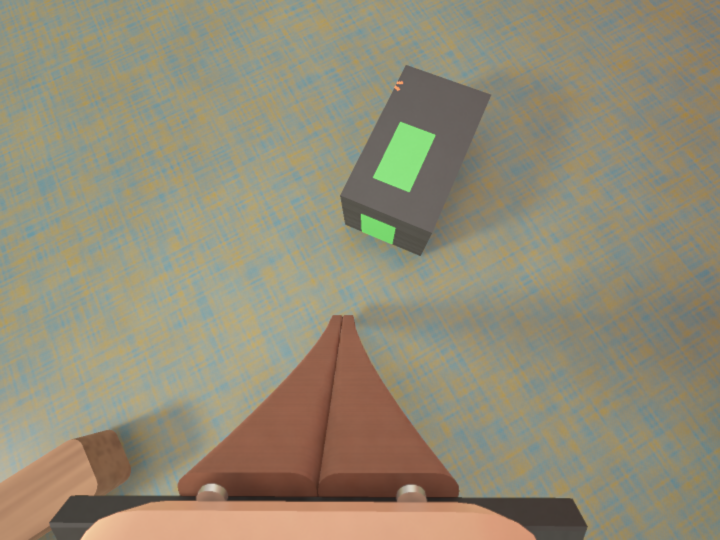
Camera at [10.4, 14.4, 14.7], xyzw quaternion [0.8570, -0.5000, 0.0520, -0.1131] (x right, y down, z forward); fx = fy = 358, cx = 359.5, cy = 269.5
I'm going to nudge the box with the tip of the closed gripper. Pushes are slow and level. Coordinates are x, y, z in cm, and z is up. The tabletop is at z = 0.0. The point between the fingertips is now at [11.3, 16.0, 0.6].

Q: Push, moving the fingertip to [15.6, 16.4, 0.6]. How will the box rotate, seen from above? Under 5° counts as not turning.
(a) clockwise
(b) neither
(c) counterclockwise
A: b

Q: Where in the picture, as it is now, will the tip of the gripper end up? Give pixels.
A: [386, 225]

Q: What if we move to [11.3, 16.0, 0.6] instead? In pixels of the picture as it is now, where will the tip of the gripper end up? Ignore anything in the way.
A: [342, 321]

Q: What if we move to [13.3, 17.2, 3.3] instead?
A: [335, 242]
